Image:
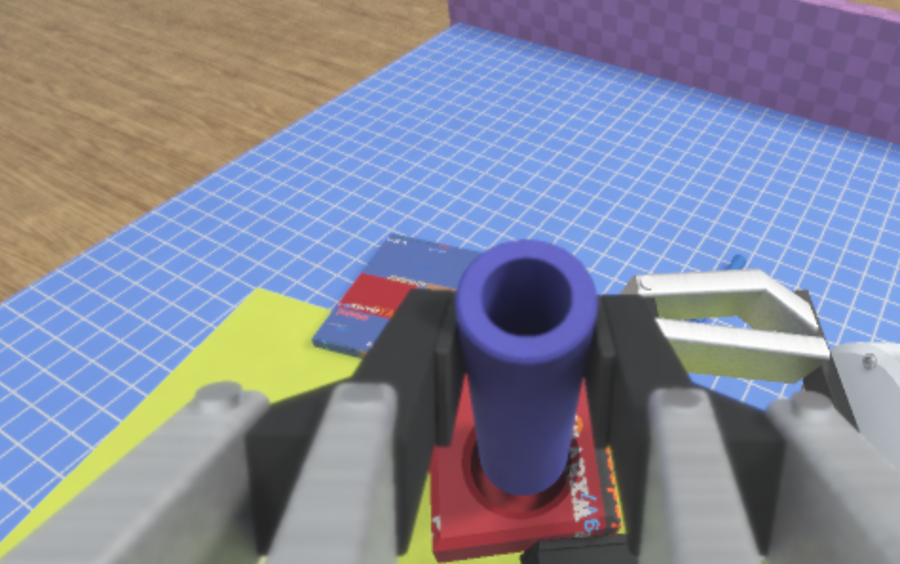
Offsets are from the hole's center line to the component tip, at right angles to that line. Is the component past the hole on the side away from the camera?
Yes
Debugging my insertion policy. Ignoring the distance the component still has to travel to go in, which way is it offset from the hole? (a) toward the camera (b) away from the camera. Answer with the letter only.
b
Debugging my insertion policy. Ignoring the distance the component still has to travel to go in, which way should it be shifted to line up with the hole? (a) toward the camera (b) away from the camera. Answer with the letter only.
a
